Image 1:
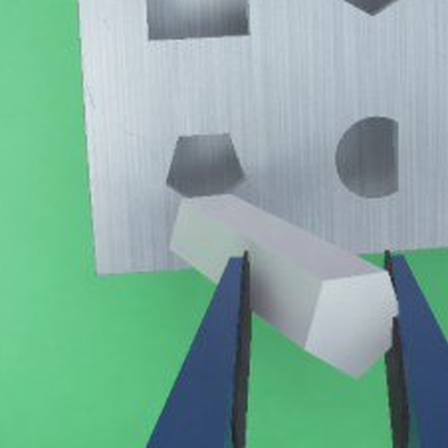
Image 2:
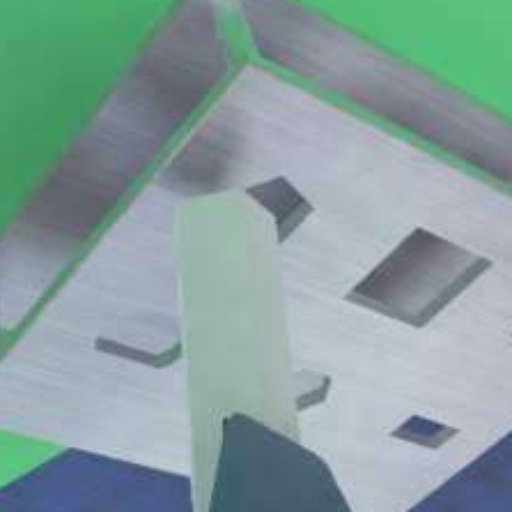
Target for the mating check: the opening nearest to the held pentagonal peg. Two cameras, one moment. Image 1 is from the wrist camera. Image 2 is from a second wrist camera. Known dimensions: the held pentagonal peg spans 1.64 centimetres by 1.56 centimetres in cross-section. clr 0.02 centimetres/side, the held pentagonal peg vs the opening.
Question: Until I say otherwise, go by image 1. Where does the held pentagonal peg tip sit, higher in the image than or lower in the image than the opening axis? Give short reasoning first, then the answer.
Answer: Tip at [207, 230], opening at [205, 169]
Gap along the axis ≈ 6.6 mm
Pushed straight in, it lands at [203, 222]
Its miss has a component of 53.3 px toward the bottom of the picture
Scale that way ≈ 4.77 px/mm
Offset = 53.3 / 4.77 = 11.2 mm
Final answer: lower
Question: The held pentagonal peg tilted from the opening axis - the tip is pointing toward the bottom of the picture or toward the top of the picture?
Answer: down
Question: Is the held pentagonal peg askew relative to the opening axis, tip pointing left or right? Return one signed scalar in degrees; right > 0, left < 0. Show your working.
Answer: Tip at [207, 230]
50 mm back along its center line: [310, 294]
If it were straight, that would be at [243, 312]
The difference has a component of 68.4 px right
At about 6.37 px/mm, that's 68.4 / 6.37 = 10.7 mm
Its rear end leans asin(10.7 / 50) = 12° that way, so its tip points left
Final answer: -12
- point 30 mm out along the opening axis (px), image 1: [223, 202]
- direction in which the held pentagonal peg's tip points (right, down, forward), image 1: [-0.36, -0.15, 0.92]
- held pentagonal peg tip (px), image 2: [220, 218]
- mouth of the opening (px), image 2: [263, 214]
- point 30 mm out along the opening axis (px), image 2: [304, 357]
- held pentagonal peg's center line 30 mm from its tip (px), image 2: [235, 394]
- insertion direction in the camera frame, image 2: [-0.15, -0.78, 0.61]
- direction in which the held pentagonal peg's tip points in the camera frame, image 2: [-0.05, -0.89, 0.44]
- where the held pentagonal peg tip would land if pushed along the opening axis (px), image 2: [212, 189]
